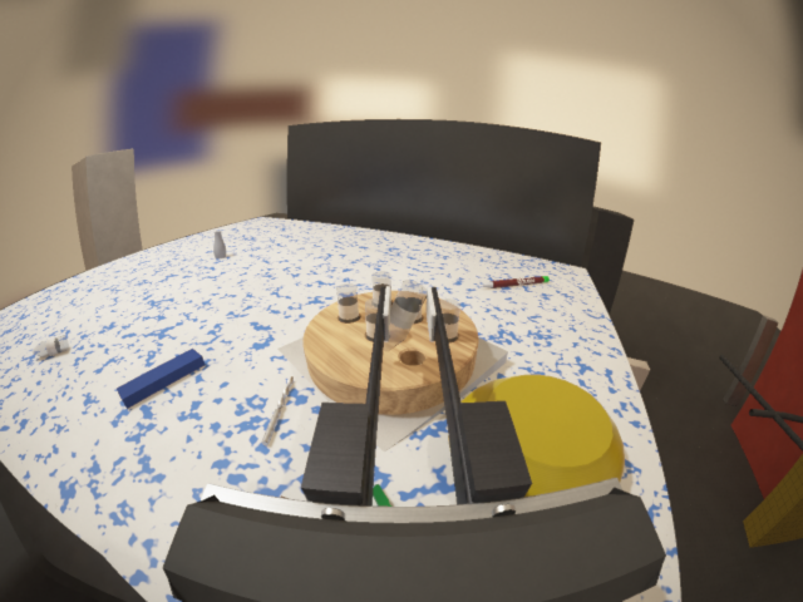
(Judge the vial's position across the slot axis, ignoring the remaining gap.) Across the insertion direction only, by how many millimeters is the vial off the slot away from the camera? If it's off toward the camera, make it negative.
-5.2 mm
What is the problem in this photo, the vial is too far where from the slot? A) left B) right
A
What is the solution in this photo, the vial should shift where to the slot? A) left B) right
B
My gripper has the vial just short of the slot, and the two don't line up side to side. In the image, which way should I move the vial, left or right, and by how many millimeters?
Right, 15.2 mm
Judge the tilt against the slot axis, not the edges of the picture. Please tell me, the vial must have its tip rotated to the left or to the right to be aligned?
To the right.
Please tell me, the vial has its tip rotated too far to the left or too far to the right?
Too far to the left.
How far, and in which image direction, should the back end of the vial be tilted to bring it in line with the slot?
22° to the left
